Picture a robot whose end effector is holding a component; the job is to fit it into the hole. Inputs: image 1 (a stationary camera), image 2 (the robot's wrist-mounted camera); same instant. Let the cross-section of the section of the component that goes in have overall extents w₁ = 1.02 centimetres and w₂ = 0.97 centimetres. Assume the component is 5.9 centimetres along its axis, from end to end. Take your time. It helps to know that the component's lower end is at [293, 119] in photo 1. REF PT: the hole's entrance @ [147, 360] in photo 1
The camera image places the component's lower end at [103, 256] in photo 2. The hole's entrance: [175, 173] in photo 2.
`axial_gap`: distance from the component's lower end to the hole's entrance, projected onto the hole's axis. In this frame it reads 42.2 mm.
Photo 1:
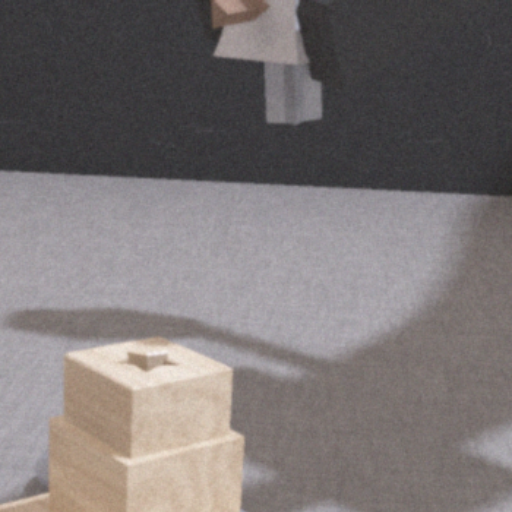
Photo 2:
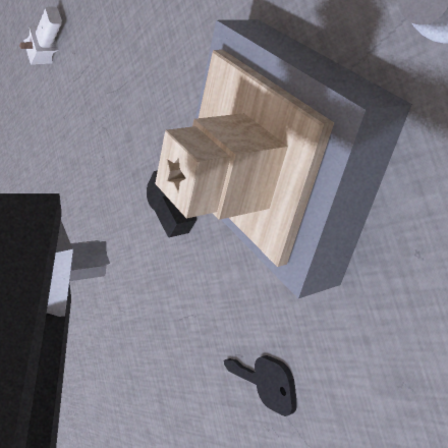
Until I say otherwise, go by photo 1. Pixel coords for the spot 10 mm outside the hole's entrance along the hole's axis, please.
[148, 307]
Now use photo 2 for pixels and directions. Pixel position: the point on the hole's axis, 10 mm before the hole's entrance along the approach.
[150, 177]
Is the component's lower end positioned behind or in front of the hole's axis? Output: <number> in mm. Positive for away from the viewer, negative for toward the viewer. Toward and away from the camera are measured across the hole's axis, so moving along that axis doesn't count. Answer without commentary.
-24.3
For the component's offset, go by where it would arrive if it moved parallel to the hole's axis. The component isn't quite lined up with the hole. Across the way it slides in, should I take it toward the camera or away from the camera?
away
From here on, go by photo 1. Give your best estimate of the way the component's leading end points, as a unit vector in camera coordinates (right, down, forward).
[0.09, 0.92, 0.39]
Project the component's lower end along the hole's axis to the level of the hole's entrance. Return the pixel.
[278, 335]
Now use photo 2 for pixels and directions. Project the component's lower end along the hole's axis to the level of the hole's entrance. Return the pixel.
[227, 228]
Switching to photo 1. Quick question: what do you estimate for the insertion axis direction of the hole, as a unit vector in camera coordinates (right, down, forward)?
[-0.02, 0.95, 0.32]
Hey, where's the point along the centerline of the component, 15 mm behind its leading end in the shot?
[290, 37]
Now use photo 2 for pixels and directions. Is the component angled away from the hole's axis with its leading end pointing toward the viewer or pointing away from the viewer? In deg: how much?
Toward, 6°
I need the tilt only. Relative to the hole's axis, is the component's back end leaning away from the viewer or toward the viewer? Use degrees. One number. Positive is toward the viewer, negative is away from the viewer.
-6
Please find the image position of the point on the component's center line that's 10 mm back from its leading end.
[68, 261]
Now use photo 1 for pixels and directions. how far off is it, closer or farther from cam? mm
farther, 20.0 mm
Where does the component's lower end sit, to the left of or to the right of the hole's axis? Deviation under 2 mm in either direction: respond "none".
Right
